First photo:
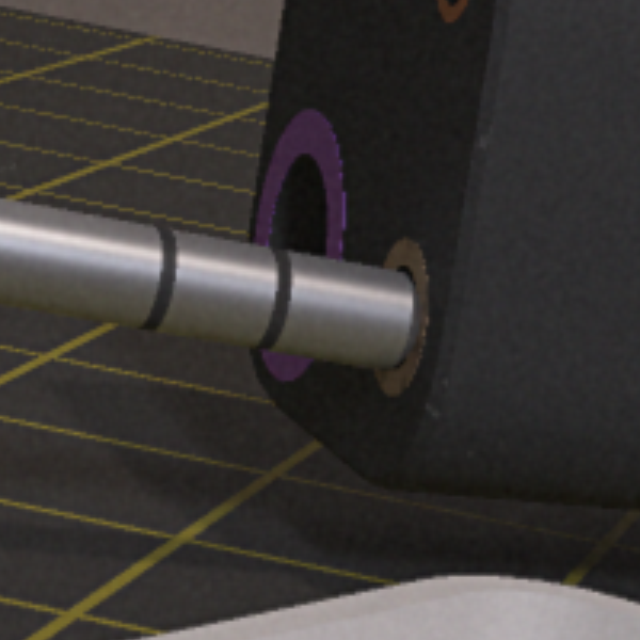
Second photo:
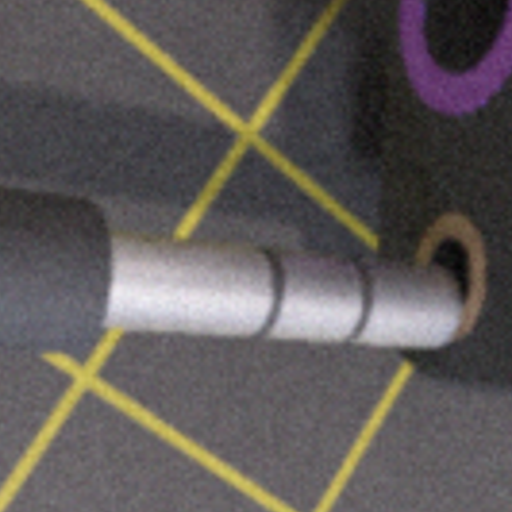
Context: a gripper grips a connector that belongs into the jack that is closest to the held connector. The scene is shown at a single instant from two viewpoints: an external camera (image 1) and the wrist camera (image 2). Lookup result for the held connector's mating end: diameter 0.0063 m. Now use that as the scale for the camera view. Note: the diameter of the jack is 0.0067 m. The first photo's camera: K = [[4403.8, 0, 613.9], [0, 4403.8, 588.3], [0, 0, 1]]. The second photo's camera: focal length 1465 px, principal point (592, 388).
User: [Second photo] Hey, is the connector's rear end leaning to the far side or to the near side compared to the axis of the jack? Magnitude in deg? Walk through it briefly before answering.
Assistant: Tip at (443, 307)
30 mm back along its center line: (76, 275)
If it were straight, that would be at (62, 278)
The difference has a component of 12.6 px to the near side
At about 5.7 px/mm, that's 12.6 / 5.7 = 2.2 mm
Its rear end leans asin(2.2 / 30) = 4° that way, so its tip points to the far side
Final answer: Near side, 4°
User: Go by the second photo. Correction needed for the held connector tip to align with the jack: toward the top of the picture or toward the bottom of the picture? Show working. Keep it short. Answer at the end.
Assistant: Tip at (443, 307), jack at (448, 277)
Gap along the axis ≈ 0.3 mm
Pushed straight in, it lands at (446, 307)
Its miss has a component of 30.2 px toward the bottom of the picture
Scale that way ≈ 12.73 px/mm
Offset = 30.2 / 12.73 = 2.4 mm
Final answer: Up
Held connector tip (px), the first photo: (407, 324)
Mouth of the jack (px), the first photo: (399, 317)
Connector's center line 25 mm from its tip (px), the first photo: (27, 256)
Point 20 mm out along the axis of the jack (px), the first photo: (96, 287)
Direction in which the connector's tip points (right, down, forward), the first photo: [0.91, 0.14, 0.40]
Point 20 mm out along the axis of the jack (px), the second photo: (211, 255)
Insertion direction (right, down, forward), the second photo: [0.76, 0.03, 0.64]
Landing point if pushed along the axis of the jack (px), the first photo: (411, 324)
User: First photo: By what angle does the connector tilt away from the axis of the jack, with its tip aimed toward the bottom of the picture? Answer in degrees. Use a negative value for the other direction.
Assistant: 4
